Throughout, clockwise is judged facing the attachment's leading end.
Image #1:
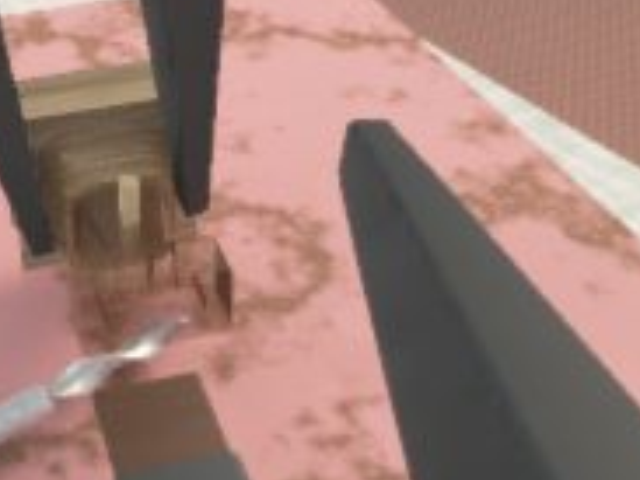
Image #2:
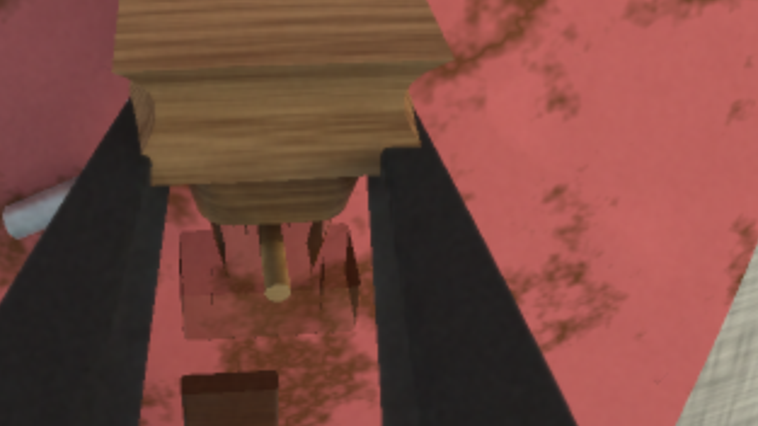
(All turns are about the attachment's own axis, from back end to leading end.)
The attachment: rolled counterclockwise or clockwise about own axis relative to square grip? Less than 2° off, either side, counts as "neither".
clockwise
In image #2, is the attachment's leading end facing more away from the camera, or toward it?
away
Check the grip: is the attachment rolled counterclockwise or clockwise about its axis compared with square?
clockwise
